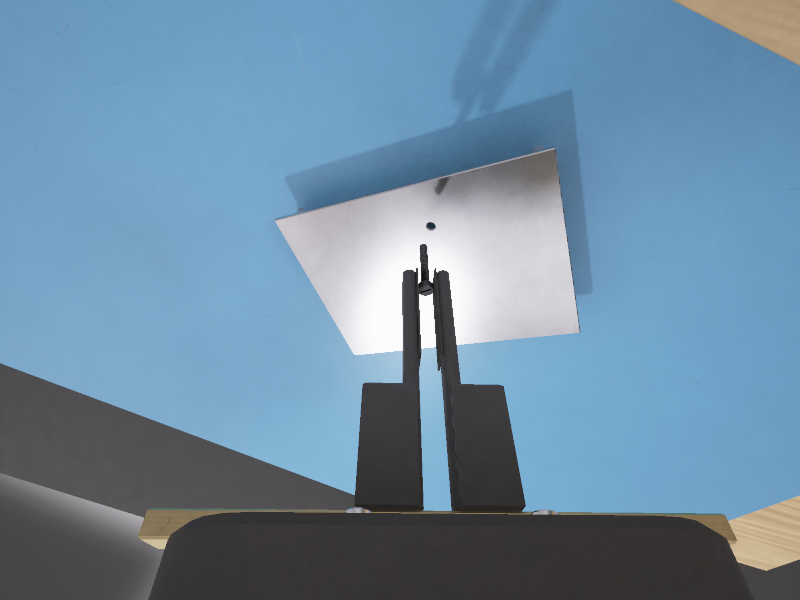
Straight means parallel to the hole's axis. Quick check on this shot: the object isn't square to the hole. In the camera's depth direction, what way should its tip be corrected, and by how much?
Away from the camera, 5.1°
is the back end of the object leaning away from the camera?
yes
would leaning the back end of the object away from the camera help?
no
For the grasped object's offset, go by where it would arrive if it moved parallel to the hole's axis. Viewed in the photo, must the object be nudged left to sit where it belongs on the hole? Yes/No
No
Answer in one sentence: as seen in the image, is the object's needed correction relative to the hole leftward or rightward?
Its needed correction is rightward.
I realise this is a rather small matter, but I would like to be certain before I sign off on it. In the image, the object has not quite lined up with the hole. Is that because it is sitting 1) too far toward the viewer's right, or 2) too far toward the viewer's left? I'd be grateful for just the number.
2
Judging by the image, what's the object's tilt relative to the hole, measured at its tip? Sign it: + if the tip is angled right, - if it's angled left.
-12.8°
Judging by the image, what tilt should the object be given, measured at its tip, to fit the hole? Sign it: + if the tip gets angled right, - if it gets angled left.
12.8°
